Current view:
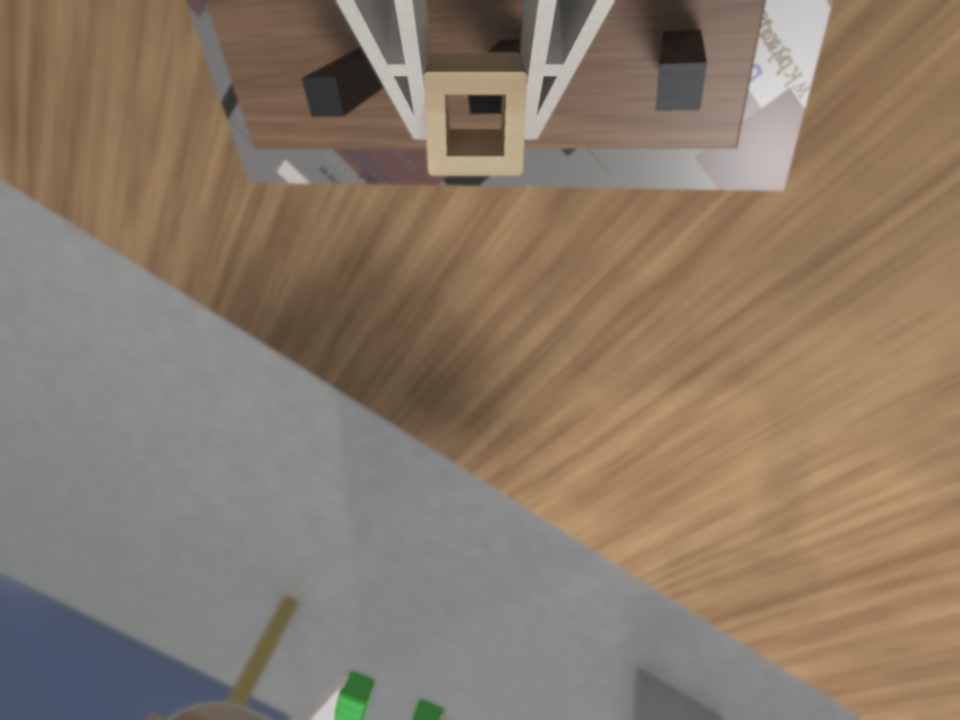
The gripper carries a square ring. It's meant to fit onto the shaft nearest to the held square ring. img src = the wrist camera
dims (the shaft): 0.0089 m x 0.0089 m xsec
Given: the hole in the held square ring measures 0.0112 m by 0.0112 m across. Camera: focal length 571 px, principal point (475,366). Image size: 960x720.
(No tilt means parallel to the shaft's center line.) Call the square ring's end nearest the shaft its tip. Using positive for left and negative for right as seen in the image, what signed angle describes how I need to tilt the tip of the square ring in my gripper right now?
-15°
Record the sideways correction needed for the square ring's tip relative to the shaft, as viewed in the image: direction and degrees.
Right, 15°
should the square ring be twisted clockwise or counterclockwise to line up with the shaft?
counterclockwise
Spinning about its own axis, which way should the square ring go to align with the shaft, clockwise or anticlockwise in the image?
It should go anticlockwise.
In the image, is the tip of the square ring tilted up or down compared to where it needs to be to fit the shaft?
down
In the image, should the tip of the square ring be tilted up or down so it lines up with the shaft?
up
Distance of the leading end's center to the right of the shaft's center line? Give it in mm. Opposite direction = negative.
-0.6
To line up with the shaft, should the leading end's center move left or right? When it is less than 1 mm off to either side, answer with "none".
none
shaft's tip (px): (486,93)
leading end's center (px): (475,101)
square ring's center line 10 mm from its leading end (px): (475,114)
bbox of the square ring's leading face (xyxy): [429, 52, 521, 146]
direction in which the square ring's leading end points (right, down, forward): [0.00, -0.63, 0.78]
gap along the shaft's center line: 7.7 mm
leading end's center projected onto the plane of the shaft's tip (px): (484,91)
